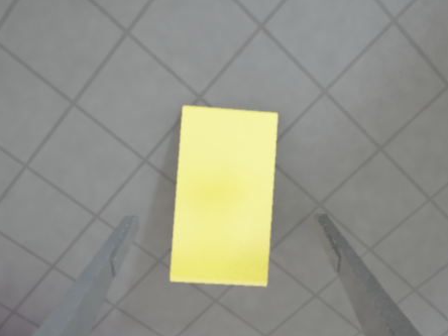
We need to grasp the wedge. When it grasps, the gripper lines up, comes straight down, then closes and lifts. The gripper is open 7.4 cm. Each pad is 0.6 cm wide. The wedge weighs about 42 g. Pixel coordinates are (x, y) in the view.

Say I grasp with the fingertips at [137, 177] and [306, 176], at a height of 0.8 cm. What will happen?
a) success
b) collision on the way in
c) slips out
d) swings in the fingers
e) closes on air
a
